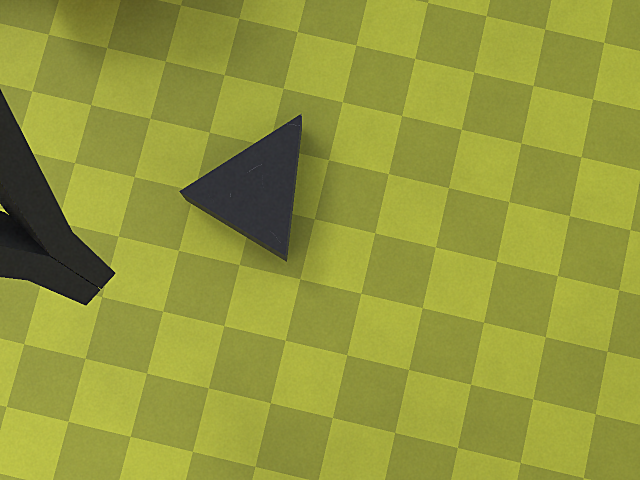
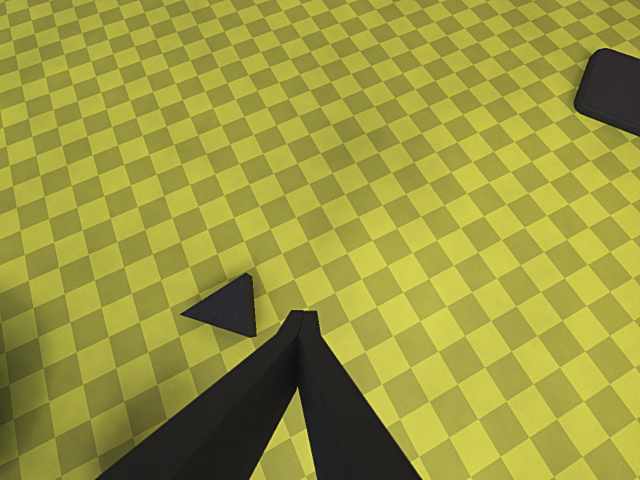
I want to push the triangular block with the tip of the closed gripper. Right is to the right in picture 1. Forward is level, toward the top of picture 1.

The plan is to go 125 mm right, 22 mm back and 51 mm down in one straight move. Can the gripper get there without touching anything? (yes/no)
yes
